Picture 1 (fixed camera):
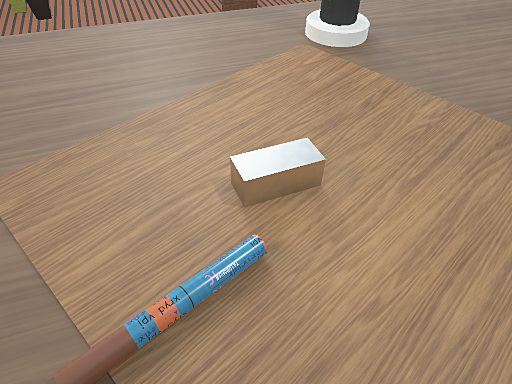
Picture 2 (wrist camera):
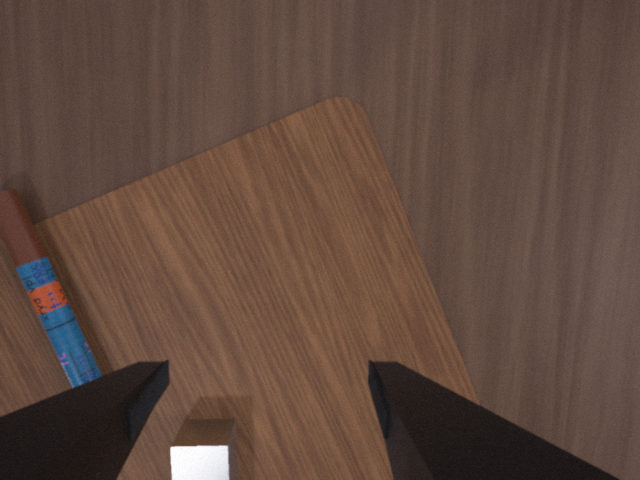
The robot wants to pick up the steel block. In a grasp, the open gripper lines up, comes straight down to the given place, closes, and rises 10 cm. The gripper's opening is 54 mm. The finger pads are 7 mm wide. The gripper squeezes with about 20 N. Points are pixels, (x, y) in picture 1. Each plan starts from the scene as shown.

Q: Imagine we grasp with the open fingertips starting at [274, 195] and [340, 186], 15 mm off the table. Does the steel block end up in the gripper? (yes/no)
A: no

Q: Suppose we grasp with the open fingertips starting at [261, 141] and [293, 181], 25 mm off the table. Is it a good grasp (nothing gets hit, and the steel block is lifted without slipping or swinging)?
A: Yes

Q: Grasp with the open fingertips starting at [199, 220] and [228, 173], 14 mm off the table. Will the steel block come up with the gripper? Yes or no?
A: No

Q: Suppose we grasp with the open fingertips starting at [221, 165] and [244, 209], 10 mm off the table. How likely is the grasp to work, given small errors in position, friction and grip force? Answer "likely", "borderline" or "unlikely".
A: borderline

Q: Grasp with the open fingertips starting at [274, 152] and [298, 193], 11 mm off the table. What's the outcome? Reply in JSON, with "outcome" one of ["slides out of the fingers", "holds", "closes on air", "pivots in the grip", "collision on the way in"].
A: {"outcome": "holds"}

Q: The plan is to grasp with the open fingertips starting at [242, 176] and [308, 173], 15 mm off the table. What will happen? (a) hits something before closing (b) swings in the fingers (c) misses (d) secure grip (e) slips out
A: a

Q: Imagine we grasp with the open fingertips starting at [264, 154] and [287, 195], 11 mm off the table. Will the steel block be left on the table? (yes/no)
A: no

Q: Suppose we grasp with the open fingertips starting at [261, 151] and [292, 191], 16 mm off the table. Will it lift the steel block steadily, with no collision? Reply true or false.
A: true

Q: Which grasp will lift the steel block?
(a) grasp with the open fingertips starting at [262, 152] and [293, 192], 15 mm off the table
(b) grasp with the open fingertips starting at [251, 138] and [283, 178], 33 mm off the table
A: (a)

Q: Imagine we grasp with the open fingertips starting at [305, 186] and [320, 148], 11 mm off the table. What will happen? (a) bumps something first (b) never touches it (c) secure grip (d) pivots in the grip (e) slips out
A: e
